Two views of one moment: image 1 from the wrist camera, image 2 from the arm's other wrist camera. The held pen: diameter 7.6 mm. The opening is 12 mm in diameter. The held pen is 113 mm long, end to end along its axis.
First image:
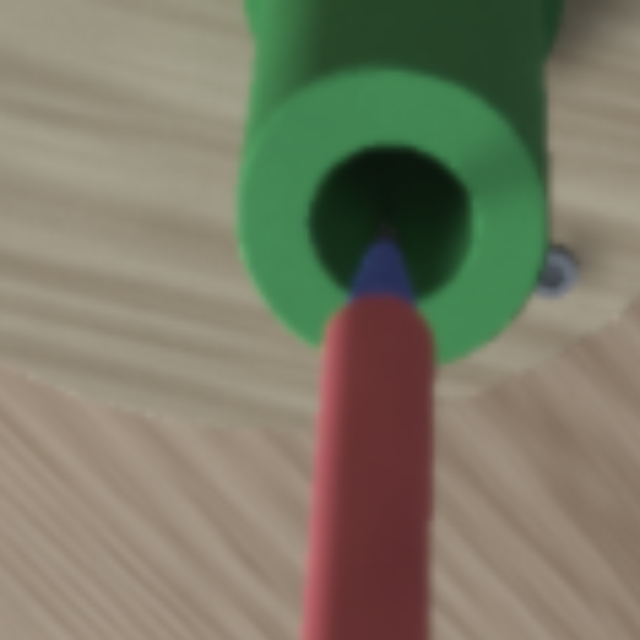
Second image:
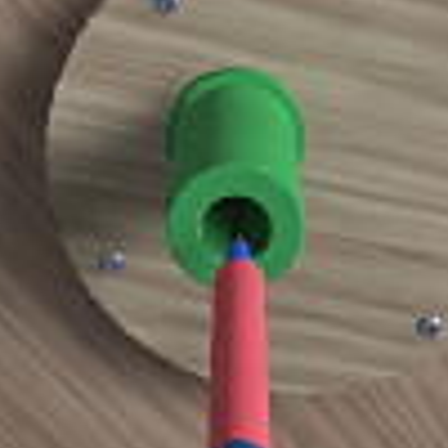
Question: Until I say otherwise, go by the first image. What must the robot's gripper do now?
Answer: It's lined up and straight, so push it straight in.
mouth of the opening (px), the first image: (393, 226)
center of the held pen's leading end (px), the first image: (385, 228)
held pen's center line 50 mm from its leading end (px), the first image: (366, 623)
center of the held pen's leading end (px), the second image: (238, 235)
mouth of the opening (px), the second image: (235, 230)
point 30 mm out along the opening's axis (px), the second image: (234, 315)
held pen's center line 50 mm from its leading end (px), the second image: (238, 394)
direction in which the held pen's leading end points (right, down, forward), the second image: [0.00, -0.41, 0.91]
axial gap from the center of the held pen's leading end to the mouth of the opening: 1 mm
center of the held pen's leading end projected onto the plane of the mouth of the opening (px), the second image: (238, 232)
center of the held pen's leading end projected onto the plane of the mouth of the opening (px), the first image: (385, 221)
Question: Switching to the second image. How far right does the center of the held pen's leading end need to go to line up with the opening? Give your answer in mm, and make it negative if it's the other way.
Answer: -1
